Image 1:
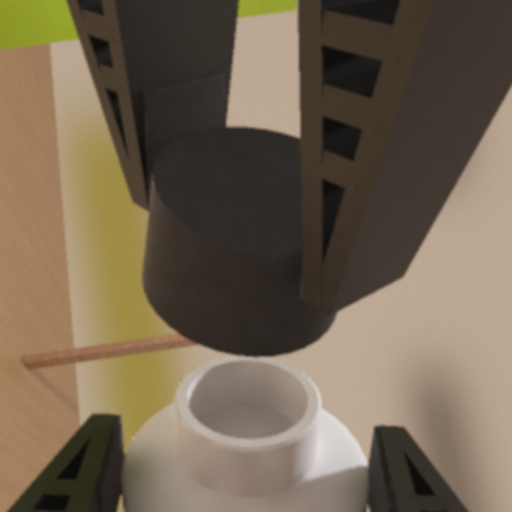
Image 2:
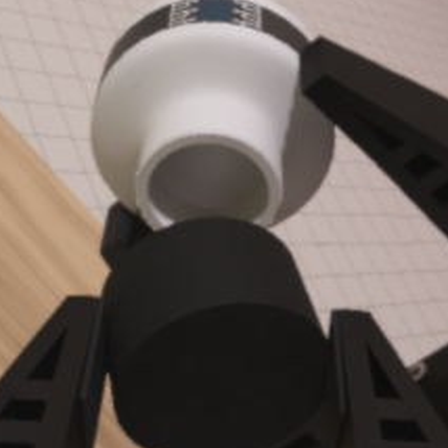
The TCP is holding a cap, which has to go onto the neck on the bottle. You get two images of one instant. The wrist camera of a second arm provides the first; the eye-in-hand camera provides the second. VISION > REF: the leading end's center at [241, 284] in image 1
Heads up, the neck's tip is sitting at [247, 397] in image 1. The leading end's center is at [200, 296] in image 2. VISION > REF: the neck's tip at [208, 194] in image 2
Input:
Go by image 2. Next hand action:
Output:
Tilt the cap's back end 13° left, pivoting on its leading end. Move the cap 0.20 cm towards the camera. Then guide it straight on.
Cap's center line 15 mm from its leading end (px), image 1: [261, 196]
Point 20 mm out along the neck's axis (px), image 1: [251, 287]
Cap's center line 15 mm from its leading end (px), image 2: [222, 377]
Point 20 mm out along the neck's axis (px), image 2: [201, 280]
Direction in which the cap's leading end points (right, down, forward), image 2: [-0.20, -0.55, 0.81]
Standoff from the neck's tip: 2.11 cm
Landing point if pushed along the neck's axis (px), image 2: [207, 204]
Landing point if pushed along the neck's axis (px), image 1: [237, 402]

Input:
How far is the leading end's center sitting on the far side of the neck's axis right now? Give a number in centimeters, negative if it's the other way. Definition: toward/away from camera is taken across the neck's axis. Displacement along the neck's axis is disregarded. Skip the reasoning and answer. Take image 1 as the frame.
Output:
-0.13

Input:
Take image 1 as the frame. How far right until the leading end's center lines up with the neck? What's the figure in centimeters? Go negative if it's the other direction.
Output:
0.15

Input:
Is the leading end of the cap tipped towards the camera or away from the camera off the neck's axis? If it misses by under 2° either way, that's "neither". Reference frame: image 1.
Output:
Away
